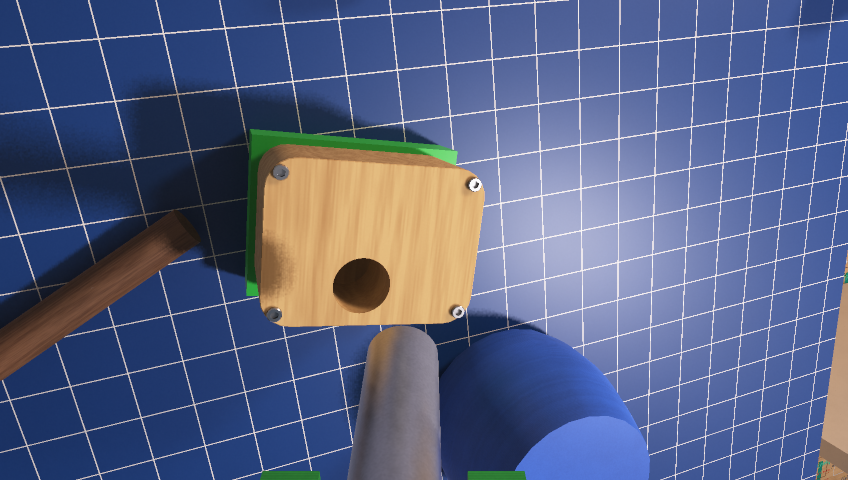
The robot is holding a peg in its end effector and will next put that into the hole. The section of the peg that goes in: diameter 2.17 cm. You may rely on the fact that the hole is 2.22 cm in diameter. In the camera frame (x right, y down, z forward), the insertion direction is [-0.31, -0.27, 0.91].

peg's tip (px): (402, 355)
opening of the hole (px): (361, 286)
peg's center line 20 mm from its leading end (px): (400, 398)
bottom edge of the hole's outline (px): (362, 313)
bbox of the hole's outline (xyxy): [332, 258, 390, 313]
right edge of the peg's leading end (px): (437, 357)
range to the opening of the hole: 22.3 cm
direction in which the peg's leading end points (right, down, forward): [0.00, -0.42, 0.91]
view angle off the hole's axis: 23.2°

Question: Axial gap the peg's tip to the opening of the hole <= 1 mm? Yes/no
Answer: no
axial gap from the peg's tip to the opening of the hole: 49.7 mm
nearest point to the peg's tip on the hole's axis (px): (396, 340)

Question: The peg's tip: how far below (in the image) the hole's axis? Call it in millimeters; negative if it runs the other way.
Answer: 5.4

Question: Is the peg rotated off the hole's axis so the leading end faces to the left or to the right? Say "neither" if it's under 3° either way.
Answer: right

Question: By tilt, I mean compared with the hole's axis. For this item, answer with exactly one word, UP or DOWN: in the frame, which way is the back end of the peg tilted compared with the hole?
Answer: DOWN

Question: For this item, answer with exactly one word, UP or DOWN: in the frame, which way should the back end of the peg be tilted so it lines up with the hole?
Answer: UP
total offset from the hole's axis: 5.7 mm
